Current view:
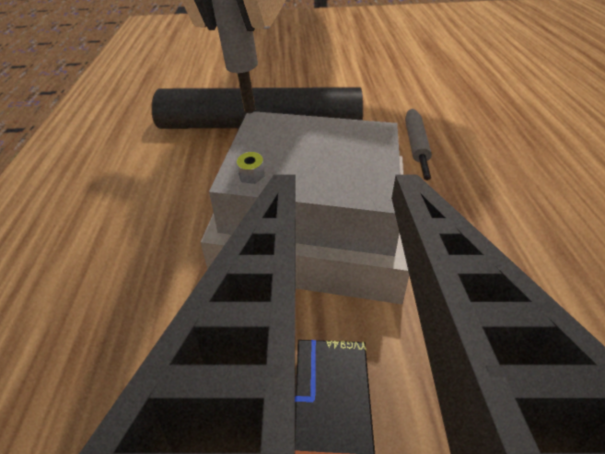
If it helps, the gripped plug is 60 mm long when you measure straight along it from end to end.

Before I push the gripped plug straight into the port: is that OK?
Not yet. Tilt the gripped plug's rear end 3 degrees right, pivoting on its tip. Shift the gripped plug 2.2 mm left and 0.9 mm to the far side. Then slide it straight in.
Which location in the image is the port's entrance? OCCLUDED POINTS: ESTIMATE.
(249, 160)
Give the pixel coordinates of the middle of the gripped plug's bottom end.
(250, 111)
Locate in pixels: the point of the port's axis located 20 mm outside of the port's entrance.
(244, 117)
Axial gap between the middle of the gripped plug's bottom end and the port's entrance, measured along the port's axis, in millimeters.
23.1 mm
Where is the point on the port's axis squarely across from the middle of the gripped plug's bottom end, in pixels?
(243, 110)
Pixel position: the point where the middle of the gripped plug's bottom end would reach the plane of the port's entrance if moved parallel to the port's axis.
(255, 161)
